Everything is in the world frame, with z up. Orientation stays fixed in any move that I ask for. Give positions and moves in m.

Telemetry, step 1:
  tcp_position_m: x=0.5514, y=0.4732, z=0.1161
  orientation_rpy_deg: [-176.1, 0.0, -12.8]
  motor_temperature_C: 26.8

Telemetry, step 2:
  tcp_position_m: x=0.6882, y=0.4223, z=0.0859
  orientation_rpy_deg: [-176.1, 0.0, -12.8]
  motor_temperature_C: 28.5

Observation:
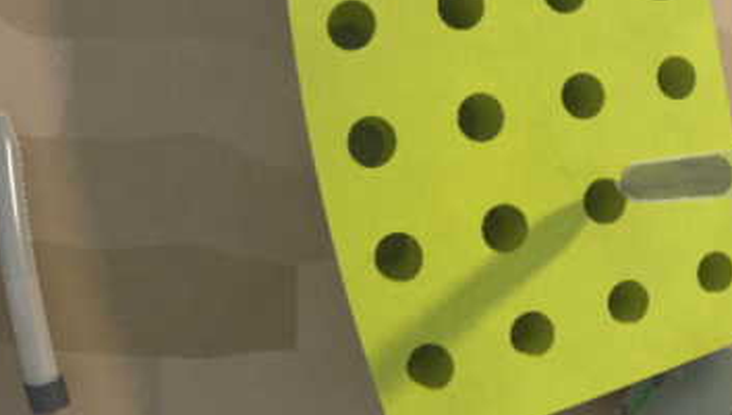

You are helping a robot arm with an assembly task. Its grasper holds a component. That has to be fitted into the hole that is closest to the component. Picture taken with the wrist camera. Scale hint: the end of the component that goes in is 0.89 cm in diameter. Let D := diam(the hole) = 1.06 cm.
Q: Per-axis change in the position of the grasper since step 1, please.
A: x=0.1368, y=-0.0509, z=-0.0302

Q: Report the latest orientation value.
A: [-176.1, 0.0, -12.8]

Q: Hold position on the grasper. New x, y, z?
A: x=0.6882, y=0.4223, z=0.0859
